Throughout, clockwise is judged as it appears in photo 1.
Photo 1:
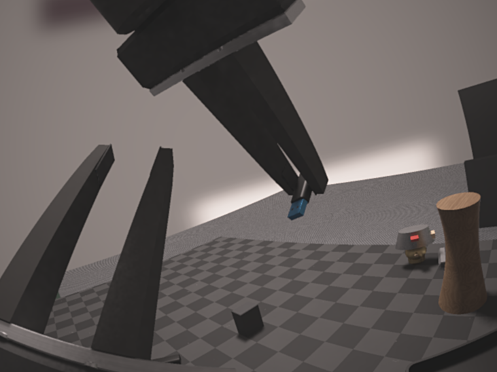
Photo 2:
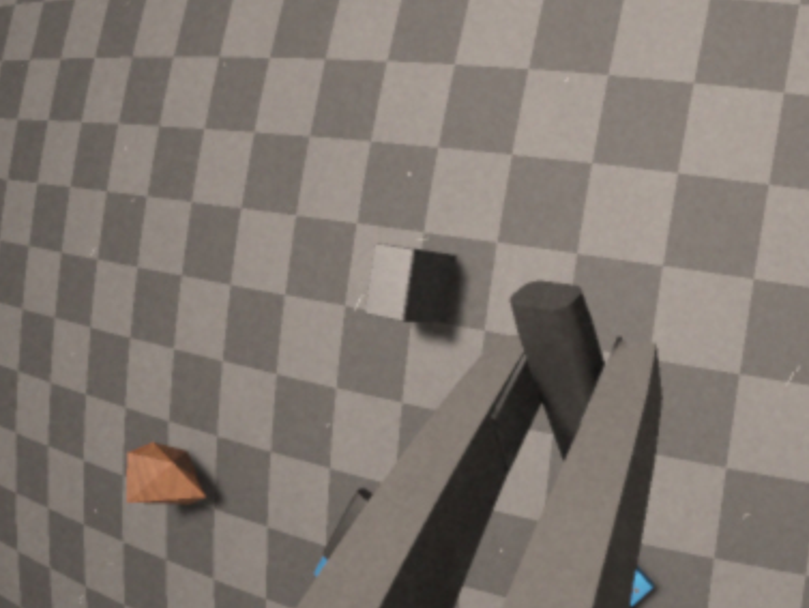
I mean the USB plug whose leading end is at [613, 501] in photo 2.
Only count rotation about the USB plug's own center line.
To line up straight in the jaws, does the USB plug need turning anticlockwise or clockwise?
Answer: clockwise
